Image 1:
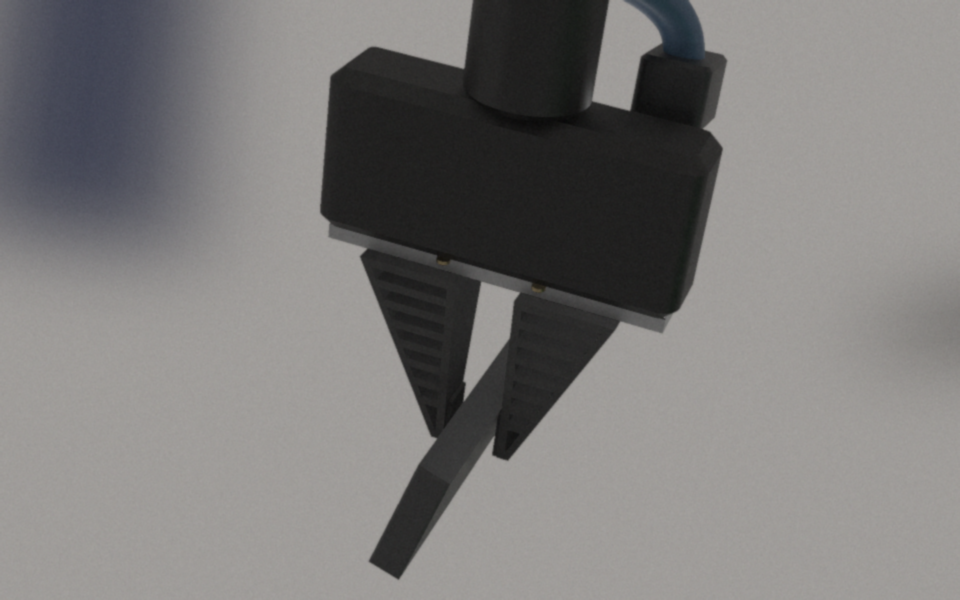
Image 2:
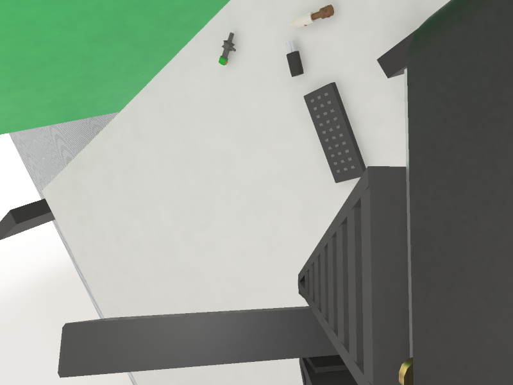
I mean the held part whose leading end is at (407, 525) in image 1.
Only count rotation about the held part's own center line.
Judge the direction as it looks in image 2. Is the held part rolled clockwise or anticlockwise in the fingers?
Anticlockwise
